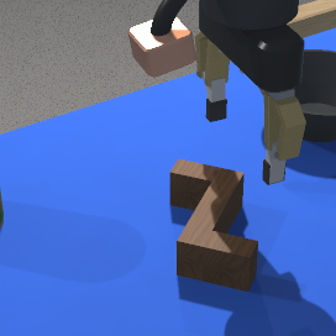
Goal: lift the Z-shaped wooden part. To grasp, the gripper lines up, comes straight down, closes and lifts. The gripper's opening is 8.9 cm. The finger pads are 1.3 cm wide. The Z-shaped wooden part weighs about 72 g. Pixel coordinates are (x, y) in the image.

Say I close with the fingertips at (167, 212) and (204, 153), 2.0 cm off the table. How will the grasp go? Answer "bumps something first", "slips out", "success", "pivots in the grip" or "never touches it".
success
